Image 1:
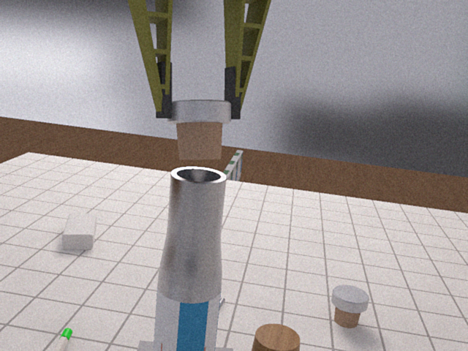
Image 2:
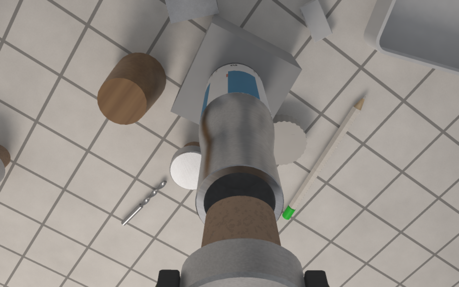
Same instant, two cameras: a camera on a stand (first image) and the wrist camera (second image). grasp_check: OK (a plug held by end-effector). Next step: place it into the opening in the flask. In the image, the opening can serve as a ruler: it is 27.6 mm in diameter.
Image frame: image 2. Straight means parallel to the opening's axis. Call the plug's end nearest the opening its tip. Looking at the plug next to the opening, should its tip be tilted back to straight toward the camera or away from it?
Its tip should be tilted back away from the camera.

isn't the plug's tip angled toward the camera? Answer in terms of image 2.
yes
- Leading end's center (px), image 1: (200, 159)
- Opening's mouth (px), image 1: (198, 174)
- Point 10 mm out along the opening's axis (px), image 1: (200, 158)
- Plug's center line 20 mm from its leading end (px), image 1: (199, 125)
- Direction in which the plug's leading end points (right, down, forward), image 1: [0.02, 1.00, 0.05]
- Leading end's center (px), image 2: (240, 219)
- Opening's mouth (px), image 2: (239, 204)
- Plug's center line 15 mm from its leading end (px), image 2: (241, 255)
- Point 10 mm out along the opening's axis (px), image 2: (240, 219)
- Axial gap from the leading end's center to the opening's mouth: 9.8 mm
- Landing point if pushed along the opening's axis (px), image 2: (239, 204)
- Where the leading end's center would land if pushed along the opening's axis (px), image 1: (198, 174)
